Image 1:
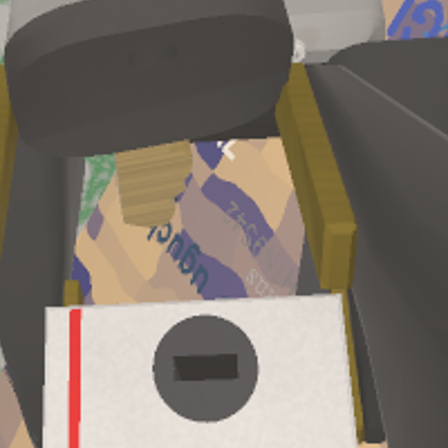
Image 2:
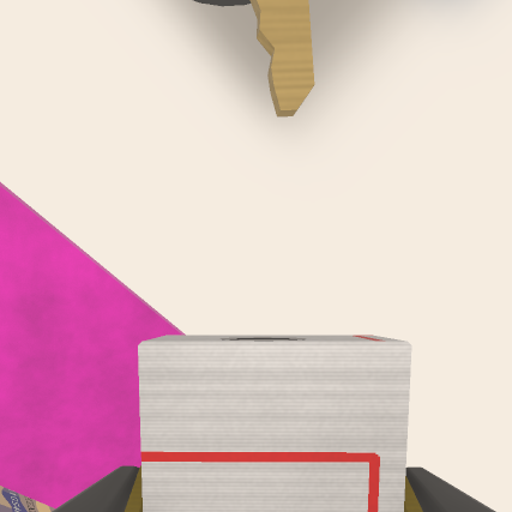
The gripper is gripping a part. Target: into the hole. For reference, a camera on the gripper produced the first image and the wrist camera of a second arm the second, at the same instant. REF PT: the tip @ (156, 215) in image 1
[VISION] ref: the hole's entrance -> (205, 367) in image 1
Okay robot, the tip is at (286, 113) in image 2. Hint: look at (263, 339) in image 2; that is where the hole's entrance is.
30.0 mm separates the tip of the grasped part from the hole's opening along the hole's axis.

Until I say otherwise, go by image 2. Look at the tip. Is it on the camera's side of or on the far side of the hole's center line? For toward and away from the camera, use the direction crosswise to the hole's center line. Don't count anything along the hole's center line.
Camera's side
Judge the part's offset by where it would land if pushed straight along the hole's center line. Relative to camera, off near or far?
Near
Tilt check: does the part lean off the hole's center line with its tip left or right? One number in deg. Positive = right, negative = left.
5
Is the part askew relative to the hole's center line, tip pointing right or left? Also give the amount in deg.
5° right
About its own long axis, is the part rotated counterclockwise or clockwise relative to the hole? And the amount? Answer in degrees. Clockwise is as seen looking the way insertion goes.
10° counterclockwise
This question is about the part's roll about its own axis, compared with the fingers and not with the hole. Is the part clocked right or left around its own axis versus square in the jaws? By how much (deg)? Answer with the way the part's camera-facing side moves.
10° right
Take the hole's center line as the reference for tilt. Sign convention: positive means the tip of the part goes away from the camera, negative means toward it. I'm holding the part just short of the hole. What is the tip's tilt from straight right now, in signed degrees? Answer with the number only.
-2
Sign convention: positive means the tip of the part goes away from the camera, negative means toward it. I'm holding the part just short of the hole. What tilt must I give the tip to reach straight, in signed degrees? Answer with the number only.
2
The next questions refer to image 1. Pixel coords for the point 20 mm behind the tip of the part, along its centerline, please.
(153, 147)
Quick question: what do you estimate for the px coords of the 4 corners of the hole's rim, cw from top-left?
(172, 356), (236, 353), (238, 379), (173, 381)
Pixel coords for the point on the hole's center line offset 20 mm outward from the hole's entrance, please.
(192, 321)
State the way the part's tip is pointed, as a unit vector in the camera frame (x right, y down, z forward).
[0.05, 0.50, 0.86]
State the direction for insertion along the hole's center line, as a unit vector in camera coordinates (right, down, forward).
[0.14, 0.54, 0.83]
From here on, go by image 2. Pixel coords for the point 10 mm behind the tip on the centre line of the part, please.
(280, 32)
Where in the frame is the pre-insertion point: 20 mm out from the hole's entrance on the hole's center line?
(263, 203)
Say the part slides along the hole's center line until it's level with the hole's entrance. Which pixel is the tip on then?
(284, 341)
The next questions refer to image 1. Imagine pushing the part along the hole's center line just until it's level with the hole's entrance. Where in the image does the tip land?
(180, 300)
